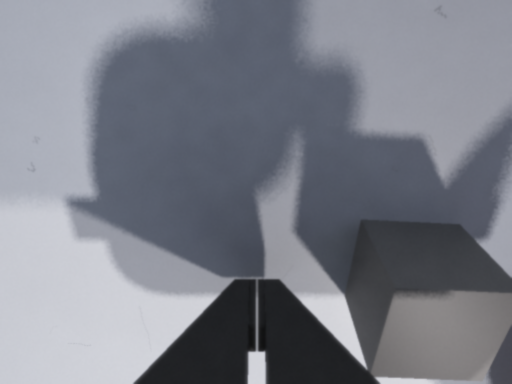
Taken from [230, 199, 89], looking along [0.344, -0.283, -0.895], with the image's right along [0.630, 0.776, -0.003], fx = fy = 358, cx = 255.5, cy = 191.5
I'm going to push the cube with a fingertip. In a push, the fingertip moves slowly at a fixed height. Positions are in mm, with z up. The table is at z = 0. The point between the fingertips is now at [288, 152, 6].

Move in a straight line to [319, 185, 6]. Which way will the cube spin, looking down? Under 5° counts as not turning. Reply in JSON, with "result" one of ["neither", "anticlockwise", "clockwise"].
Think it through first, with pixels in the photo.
The push goes from [256, 290] to [405, 299].
In the photo, it goes mostly right.
The center of mass is at [417, 295]. Projected to the push's height, it's at [405, 274].
The push's line passes below the center of mass.
Pushing right, below the center of mass, turns it counterclockwise.
Answer: {"result": "anticlockwise"}
